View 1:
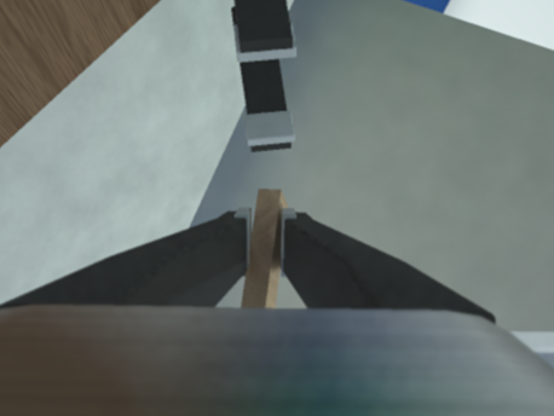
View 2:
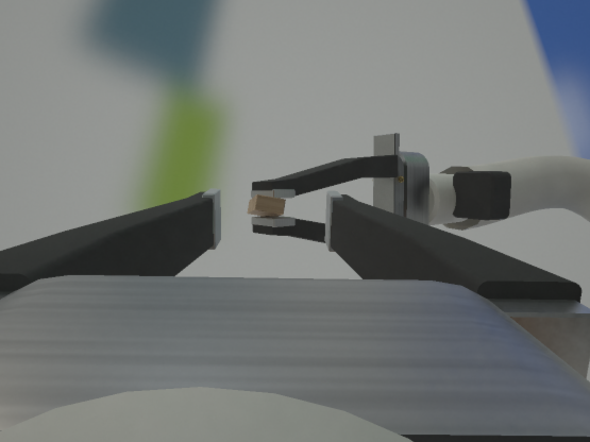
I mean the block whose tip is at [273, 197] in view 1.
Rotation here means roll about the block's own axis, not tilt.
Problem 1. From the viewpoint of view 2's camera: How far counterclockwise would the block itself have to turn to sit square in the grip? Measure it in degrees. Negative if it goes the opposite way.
11
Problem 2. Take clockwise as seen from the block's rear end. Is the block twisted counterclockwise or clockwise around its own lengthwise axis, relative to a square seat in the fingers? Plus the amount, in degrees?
Counterclockwise, 11 degrees
